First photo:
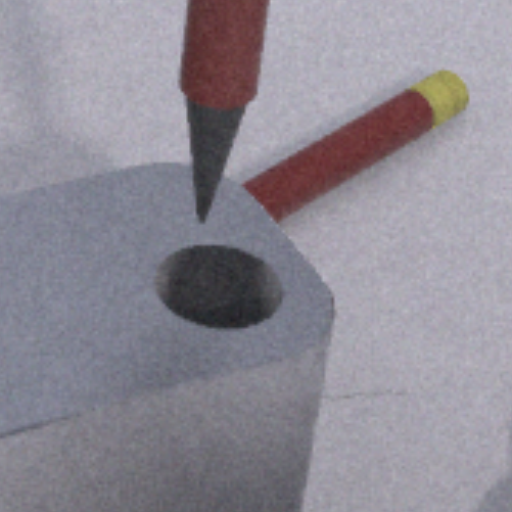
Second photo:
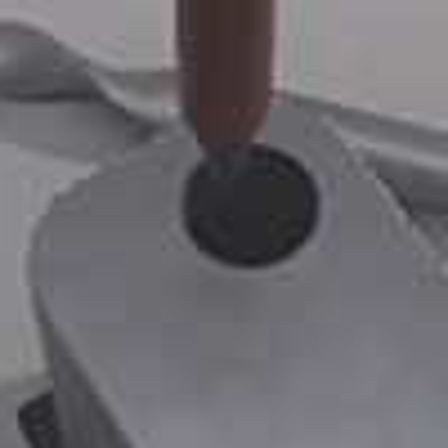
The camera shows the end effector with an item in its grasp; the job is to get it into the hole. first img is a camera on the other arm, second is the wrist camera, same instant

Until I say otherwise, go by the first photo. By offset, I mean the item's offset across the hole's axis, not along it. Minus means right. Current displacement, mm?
3 mm
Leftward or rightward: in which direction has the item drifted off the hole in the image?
Leftward
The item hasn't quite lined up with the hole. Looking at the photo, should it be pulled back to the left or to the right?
It should be pulled back to the right.
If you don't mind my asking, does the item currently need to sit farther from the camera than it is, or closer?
closer
